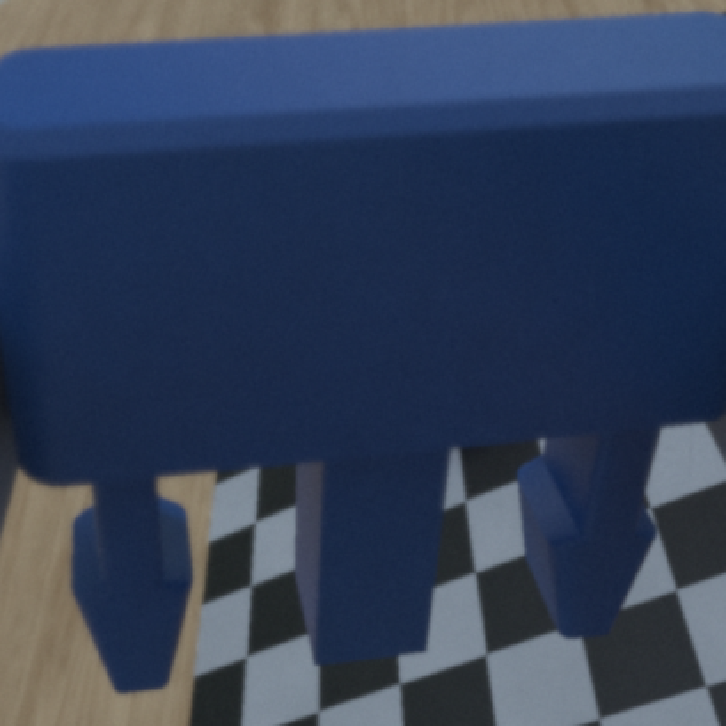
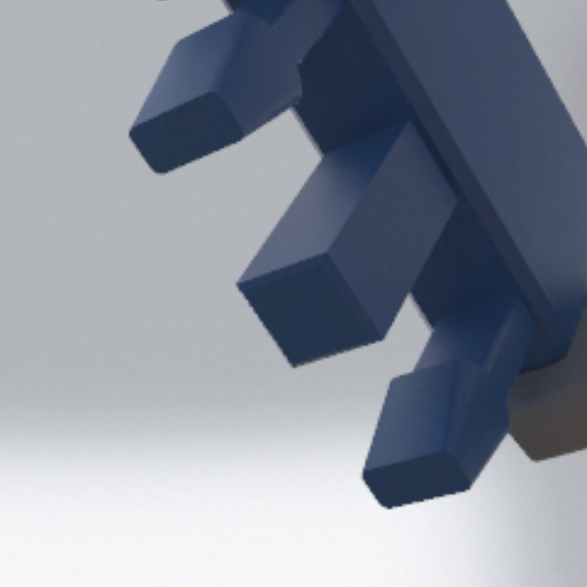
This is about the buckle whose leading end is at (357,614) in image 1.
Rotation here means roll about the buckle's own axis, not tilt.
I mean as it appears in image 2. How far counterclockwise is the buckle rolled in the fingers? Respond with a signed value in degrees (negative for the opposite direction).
-8
